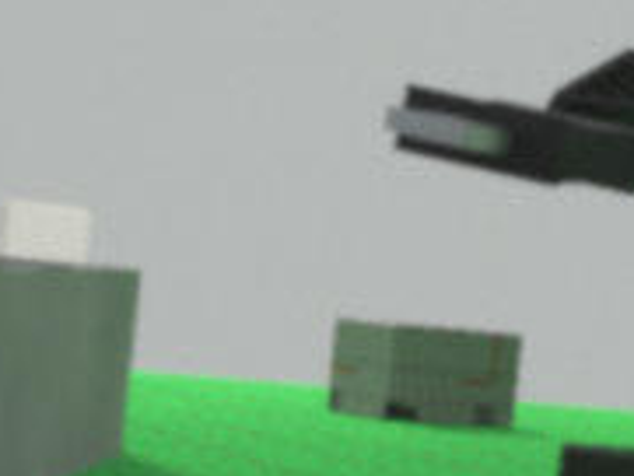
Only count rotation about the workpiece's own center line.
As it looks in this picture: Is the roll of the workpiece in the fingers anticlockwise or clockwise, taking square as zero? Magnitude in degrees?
24.4 degrees anticlockwise
